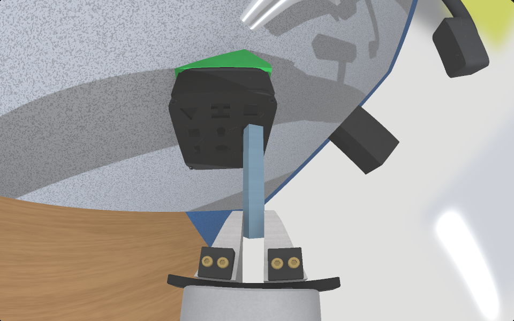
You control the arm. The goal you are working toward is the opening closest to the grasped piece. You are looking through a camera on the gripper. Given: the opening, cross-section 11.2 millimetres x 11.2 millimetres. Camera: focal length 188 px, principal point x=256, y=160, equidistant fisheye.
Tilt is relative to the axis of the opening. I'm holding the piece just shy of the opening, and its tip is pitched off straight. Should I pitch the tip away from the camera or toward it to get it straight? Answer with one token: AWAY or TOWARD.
AWAY

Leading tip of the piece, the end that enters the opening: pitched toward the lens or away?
Toward the lens

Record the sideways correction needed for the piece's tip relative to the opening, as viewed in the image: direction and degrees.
Left, 8°

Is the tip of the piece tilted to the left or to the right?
The tip is tilted to the right.

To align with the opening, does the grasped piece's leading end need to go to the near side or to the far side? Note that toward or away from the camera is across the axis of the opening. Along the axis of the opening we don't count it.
near side

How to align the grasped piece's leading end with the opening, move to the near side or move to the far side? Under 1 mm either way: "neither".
near side

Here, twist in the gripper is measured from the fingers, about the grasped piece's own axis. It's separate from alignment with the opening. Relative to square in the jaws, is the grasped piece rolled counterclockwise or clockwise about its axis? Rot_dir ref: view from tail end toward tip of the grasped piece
clockwise

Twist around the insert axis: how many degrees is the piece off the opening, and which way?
16°, clockwise

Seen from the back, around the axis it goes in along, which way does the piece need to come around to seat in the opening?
Counterclockwise

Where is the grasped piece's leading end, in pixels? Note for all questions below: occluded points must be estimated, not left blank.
x=253, y=128

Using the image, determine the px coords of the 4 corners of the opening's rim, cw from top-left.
x=244, y=105, x=259, y=105, x=257, y=116, x=243, y=116

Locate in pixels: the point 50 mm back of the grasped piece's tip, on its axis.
x=253, y=198

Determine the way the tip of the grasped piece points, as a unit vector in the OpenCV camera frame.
[-0.01, -0.97, 0.26]

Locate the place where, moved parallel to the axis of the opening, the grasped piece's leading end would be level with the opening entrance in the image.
x=250, y=114

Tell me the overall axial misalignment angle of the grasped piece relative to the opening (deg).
19°
